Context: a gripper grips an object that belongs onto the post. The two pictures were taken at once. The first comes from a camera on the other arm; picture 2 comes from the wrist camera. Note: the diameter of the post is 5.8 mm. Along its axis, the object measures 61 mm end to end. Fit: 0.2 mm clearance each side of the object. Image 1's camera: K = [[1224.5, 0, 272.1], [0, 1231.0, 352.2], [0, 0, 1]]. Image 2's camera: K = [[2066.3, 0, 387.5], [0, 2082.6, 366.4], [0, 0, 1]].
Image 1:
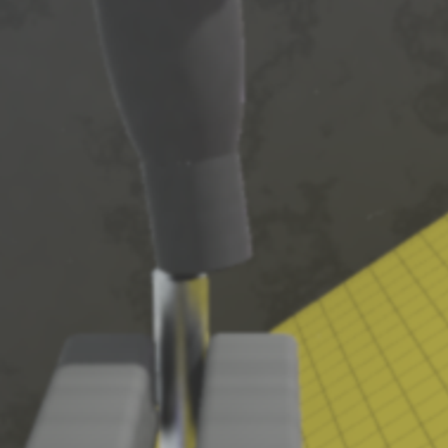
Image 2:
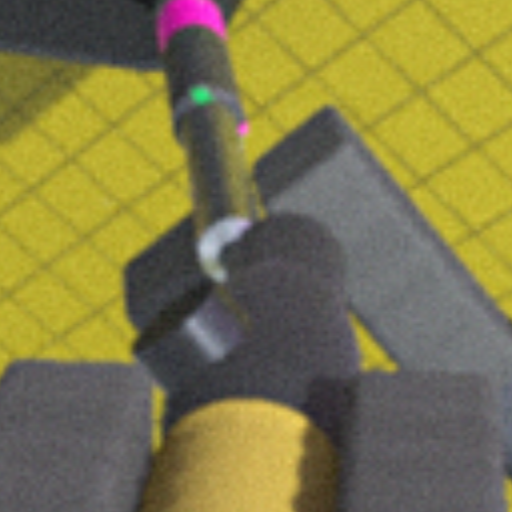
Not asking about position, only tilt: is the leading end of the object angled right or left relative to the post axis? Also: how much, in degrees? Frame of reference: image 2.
Right, 8.7°

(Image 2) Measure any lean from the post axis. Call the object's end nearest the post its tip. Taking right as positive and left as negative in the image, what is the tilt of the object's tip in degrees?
8.7°

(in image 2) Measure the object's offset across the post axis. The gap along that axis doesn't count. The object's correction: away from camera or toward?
Toward the camera.

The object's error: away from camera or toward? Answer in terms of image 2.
Away from the camera.
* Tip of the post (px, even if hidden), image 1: (179, 261)
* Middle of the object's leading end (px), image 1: (205, 263)
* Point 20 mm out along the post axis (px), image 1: (173, 71)
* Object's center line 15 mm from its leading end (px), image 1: (184, 118)
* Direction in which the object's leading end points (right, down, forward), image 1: [0.12, 0.95, 0.30]
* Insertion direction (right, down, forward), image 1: [0.00, 0.92, 0.39]
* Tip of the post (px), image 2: (235, 257)
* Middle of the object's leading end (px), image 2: (288, 268)
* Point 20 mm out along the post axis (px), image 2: (253, 349)
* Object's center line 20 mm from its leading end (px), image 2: (270, 363)
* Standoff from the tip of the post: 1 mm
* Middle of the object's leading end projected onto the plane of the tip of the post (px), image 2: (287, 264)
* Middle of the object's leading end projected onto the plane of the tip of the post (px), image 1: (205, 271)
